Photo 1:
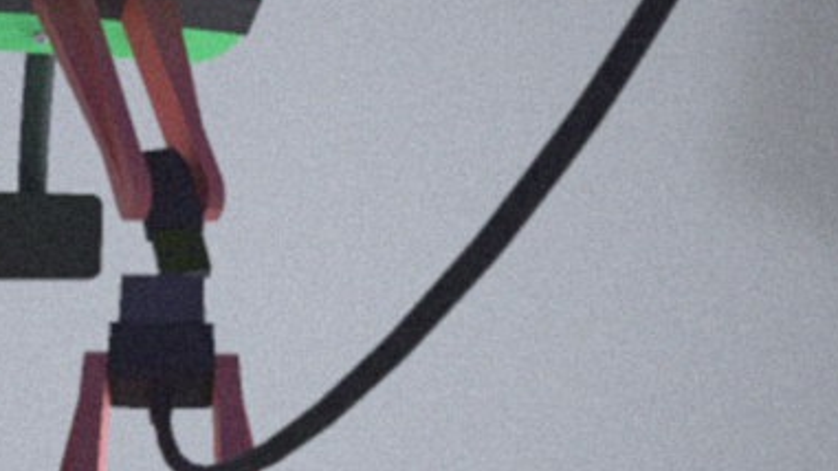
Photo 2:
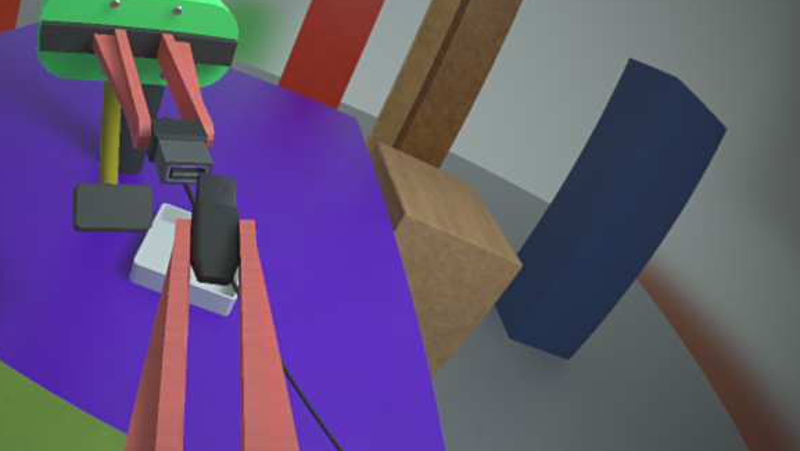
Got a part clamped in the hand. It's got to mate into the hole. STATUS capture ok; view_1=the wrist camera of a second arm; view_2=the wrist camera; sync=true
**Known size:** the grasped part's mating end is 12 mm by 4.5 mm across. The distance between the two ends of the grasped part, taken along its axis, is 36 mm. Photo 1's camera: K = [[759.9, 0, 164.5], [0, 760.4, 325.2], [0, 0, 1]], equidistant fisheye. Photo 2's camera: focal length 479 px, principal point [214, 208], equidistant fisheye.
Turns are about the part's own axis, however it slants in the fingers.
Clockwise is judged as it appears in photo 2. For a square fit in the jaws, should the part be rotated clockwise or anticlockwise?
anticlockwise

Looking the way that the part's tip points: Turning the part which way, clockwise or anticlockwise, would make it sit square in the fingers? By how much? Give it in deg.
15.9° anticlockwise

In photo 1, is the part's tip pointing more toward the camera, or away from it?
toward

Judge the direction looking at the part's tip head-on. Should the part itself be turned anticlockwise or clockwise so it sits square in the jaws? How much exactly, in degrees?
15.9° clockwise
